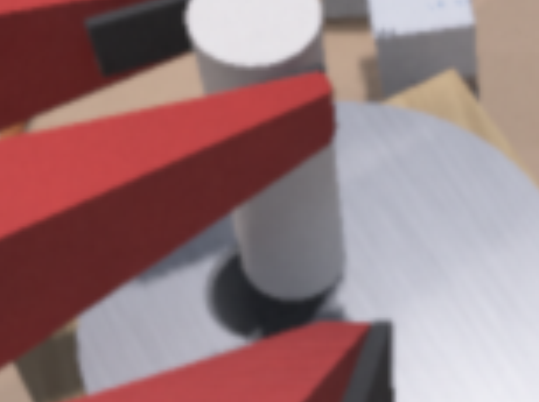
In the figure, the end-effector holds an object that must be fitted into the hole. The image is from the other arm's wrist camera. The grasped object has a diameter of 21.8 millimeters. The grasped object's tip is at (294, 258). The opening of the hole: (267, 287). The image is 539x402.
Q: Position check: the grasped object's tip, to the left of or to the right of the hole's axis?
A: right
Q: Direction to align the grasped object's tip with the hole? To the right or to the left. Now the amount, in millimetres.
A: 7 mm left
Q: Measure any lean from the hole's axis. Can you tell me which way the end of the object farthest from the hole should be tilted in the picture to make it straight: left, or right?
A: Left
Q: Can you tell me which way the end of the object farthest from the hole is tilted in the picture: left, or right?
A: Right
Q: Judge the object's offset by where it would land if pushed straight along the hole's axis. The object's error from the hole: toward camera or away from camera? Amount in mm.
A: Away from camera, 4 mm.
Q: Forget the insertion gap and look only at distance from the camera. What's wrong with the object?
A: Too far from the camera.
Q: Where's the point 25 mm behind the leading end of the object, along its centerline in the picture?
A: (283, 188)
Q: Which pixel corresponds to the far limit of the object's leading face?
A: (282, 222)
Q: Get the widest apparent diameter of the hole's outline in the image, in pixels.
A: 115
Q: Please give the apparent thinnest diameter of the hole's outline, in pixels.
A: 95
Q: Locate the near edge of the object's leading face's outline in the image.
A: (307, 295)
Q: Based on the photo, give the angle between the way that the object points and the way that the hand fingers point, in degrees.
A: 90
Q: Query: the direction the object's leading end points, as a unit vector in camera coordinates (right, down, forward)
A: [-0.05, 0.47, 0.88]
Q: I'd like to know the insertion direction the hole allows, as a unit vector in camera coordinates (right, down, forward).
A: [0.02, 0.45, 0.89]
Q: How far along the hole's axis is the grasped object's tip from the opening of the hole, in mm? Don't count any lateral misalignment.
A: 1 mm
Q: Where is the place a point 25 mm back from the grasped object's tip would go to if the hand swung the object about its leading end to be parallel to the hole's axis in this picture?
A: (274, 190)
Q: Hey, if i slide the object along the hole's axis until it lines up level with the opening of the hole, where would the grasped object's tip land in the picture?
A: (295, 261)
